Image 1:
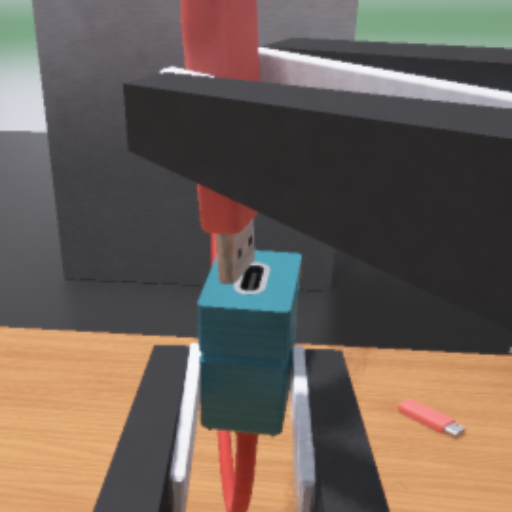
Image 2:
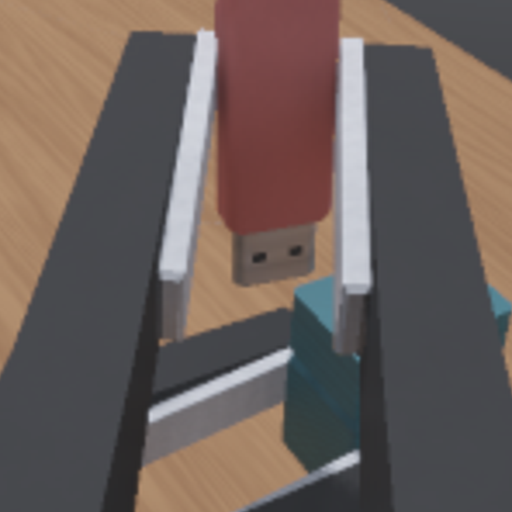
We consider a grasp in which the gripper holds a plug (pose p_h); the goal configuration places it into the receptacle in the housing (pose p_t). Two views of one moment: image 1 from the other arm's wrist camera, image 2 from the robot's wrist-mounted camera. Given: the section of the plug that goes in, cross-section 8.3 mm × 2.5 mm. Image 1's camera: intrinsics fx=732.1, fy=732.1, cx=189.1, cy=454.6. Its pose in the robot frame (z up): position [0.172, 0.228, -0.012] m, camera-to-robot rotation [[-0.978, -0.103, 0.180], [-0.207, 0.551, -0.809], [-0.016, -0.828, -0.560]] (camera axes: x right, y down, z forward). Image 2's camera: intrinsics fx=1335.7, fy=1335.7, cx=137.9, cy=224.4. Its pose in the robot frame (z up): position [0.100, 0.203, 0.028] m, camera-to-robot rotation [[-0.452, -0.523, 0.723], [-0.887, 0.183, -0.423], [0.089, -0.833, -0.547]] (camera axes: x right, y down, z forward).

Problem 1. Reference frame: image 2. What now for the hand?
Tilt the plug's rear end 3° right and 3° towards the camera, pivoting on its tip. Twist it 12° counterclockwise, as seen from its rear end. Shift the plug 13 mm right and 10 mm away from the camera. Then guide it straight in.
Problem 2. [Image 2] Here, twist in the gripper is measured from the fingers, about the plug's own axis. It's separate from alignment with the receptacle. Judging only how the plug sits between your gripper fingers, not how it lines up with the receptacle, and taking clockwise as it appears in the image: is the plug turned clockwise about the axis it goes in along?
No
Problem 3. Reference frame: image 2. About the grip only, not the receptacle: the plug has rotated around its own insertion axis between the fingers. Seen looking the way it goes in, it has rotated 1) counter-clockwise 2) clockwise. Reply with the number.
1
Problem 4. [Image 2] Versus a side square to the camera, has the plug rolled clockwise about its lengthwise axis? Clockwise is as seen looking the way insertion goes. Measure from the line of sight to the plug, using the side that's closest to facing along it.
no
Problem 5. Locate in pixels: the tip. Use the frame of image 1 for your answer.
(237, 270)
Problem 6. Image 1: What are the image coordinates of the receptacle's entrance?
(252, 278)
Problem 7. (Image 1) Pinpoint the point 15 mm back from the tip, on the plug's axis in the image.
(229, 149)
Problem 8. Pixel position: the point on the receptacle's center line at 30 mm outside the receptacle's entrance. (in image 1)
(258, 60)
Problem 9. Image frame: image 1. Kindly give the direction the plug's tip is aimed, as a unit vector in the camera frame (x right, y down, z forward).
[0.10, 0.77, 0.63]
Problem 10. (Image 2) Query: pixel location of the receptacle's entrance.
(402, 298)
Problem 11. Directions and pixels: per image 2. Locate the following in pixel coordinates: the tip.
(272, 275)
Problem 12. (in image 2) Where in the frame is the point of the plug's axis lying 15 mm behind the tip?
(275, 140)
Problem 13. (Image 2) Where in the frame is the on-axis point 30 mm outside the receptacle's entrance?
(440, 48)
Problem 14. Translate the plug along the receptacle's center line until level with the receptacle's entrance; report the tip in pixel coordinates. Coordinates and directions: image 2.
(267, 348)
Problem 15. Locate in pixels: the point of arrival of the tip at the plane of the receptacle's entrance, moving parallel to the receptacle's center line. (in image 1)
(236, 334)
